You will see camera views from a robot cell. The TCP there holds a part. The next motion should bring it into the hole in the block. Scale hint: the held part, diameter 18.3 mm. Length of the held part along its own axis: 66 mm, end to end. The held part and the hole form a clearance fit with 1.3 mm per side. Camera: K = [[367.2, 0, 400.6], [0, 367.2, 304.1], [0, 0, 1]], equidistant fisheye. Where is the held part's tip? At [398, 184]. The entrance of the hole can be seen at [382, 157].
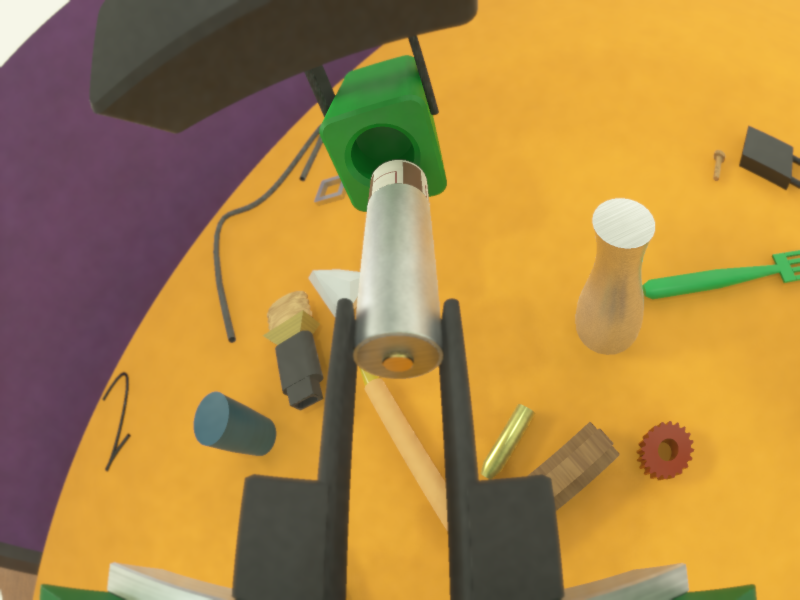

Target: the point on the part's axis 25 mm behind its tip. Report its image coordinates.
[398, 231]
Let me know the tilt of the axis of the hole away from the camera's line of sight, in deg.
27
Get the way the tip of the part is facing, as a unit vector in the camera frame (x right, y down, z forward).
[0.00, -0.77, 0.64]
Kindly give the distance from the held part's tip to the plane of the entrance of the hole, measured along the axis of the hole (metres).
0.004
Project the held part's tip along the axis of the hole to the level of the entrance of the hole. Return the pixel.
[398, 177]
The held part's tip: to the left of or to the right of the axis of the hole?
right
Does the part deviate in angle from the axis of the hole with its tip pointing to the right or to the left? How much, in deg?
0°
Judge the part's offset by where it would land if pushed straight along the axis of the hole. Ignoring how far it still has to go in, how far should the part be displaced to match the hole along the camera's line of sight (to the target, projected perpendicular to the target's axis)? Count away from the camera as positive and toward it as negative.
-7 mm
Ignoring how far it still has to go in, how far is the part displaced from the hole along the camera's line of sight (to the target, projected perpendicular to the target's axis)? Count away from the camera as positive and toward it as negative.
+7 mm
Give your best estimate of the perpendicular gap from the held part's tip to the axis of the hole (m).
0.009
